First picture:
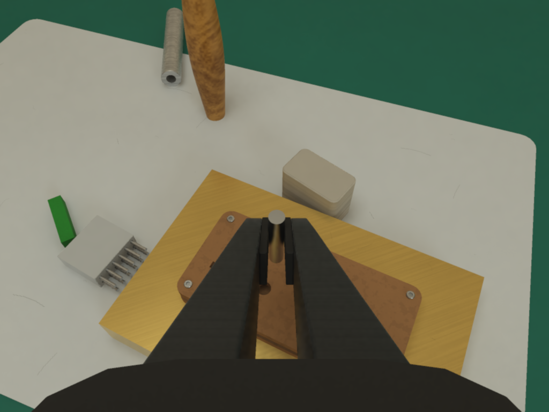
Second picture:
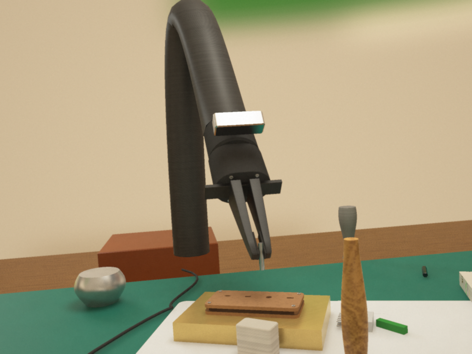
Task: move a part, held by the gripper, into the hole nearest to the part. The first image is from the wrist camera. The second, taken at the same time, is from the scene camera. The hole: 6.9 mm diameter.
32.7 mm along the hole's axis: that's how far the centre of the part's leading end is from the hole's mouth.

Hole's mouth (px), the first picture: (263, 288)
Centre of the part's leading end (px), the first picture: (276, 256)
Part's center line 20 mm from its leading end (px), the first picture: (276, 232)
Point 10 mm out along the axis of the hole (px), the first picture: (263, 279)
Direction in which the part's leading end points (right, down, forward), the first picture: [-0.01, 0.54, 0.84]
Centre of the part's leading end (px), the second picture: (262, 269)
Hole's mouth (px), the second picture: (268, 297)
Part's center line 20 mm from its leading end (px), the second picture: (260, 252)
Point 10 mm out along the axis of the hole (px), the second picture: (268, 288)
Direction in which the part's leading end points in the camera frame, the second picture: [0.07, 1.00, 0.05]
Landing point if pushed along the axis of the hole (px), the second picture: (263, 297)
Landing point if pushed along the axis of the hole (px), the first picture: (276, 289)

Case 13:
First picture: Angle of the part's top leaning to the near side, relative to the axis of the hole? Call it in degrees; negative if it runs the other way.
+1

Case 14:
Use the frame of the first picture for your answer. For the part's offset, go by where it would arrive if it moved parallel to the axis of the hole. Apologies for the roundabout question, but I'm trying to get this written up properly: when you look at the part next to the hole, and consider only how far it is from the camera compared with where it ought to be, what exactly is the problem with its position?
It's too close to the camera

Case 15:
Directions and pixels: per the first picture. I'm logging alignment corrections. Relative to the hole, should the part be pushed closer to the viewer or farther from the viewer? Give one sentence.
It should be pushed farther from the viewer.
